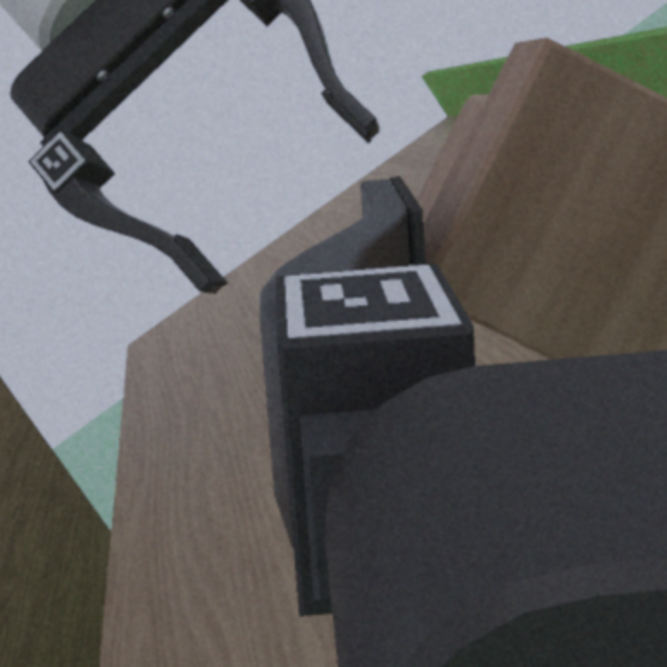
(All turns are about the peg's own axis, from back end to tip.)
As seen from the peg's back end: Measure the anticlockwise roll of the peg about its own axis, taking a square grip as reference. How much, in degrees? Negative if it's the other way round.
-31
